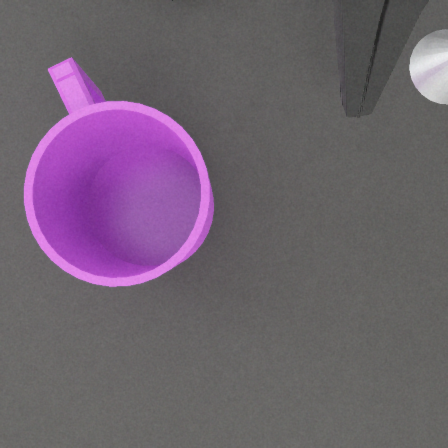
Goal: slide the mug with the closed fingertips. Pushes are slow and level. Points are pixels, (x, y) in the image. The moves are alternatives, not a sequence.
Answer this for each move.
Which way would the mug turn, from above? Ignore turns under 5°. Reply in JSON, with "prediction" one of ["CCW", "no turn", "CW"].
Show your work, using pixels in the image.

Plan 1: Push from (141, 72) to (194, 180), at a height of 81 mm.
Center of mass: (132, 191)
Looking along the push, its line passes 31 mm left of the center of mass.
Pushing on the left turns it clockwise.
Answer: {"prediction": "CW"}

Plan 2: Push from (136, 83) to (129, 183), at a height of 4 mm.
Center of mass: (132, 191)
Looking along the push, its line passes 9 mm right of the center of mass.
Pushing on the right turns it counterclockwise.
Answer: {"prediction": "CCW"}

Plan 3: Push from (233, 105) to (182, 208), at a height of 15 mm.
Center of mass: (132, 191)
Looking along the push, its line passes 25 mm left of the center of mass.
Pushing on the left turns it clockwise.
Answer: {"prediction": "CW"}

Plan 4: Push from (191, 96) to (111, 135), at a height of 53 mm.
Center of mass: (132, 191)
Looking along the push, its line passes 26 mm right of the center of mass.
Pushing on the right turns it counterclockwise.
Answer: {"prediction": "CCW"}

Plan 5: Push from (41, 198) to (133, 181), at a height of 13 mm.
Center of mass: (132, 191)
Looking along the push, its line passes 8 mm left of the center of mass.
Pushing on the left turns it clockwise.
Answer: {"prediction": "CW"}
